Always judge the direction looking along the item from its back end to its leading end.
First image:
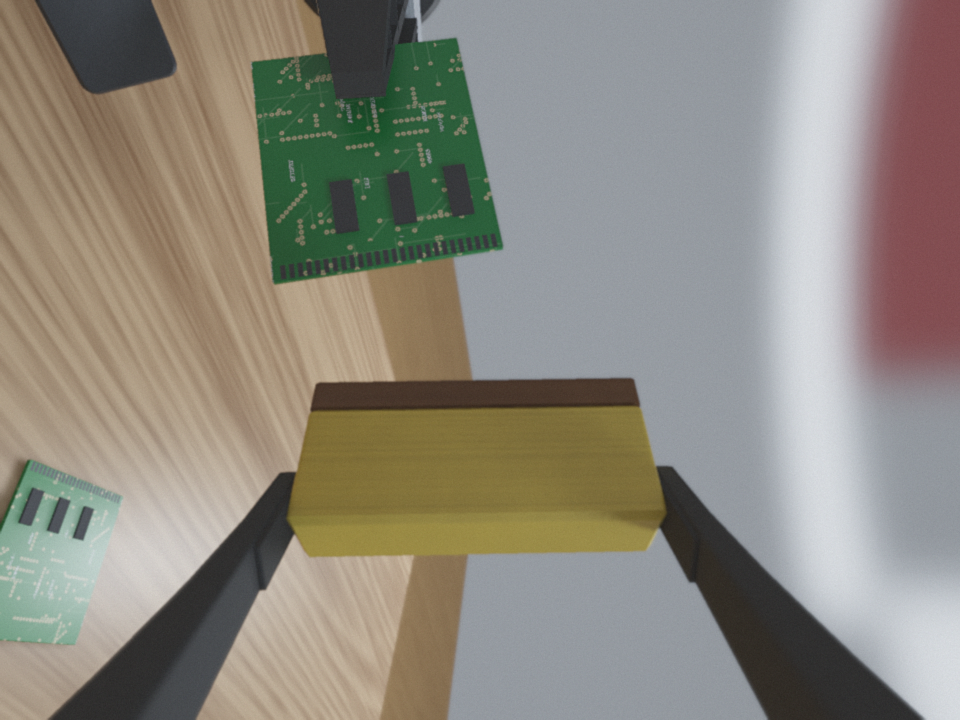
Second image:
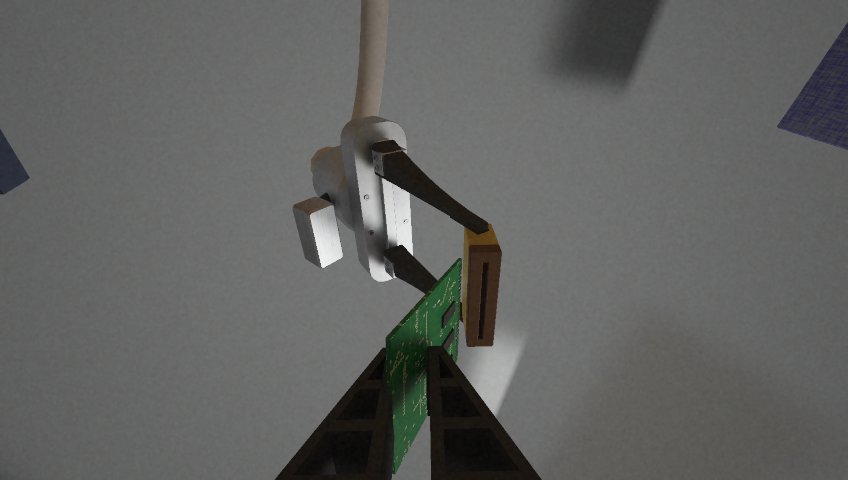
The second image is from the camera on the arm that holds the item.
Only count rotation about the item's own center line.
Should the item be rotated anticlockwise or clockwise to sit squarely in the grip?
anticlockwise
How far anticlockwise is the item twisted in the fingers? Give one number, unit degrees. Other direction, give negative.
-2
